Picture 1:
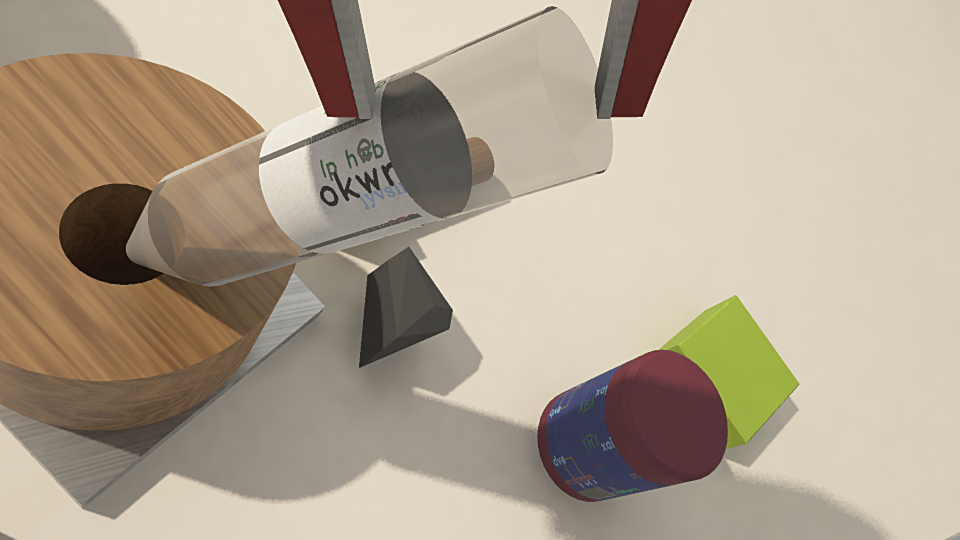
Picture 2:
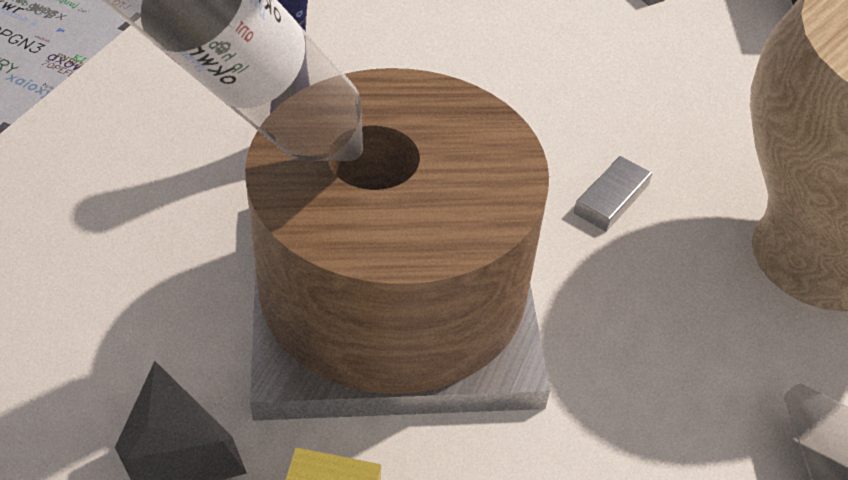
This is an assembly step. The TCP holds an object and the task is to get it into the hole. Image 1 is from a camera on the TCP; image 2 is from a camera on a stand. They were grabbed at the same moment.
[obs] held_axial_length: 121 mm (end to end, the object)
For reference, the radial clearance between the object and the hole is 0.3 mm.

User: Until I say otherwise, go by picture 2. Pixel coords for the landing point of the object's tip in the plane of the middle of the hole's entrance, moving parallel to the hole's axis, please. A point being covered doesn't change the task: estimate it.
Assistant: (352, 155)

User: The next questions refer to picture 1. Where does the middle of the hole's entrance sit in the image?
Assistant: (124, 232)

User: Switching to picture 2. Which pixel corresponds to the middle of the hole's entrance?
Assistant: (374, 156)

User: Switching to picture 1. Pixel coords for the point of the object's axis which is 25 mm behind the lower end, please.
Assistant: (203, 227)

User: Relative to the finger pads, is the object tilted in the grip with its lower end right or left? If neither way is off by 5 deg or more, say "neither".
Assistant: left

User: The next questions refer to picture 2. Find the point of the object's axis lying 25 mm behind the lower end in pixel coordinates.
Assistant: (316, 116)

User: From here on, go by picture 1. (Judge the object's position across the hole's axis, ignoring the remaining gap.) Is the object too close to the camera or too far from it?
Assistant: Too close

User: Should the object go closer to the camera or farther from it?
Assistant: Farther

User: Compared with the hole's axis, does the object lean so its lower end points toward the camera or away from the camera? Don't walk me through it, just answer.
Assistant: away

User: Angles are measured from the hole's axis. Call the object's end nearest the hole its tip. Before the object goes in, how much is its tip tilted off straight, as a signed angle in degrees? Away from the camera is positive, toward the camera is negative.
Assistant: +7°

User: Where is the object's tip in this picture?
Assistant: (139, 250)

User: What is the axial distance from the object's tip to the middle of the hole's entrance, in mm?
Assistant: 2.0

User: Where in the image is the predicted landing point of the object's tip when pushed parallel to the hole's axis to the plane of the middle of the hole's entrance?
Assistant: (138, 253)

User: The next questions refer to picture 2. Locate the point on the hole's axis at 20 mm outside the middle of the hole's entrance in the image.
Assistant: (374, 108)

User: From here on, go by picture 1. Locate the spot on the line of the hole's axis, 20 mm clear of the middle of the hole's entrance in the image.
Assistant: (126, 195)

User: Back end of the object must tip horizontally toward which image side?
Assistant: Left

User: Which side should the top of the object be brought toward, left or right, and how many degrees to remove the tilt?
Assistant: Left, 31°

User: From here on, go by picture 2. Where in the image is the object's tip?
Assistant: (352, 150)

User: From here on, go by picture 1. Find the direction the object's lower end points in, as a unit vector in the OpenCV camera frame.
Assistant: [-0.84, 0.20, 0.50]
